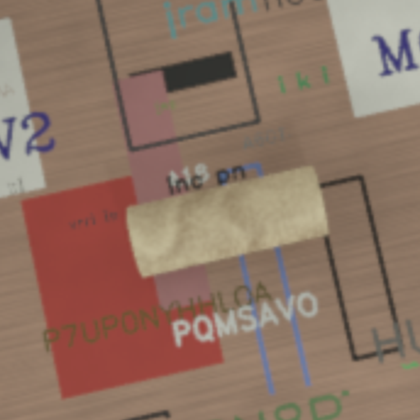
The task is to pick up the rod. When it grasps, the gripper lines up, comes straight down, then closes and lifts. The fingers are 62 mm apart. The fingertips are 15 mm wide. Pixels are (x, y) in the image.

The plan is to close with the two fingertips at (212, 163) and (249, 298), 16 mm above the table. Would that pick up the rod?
Yes.
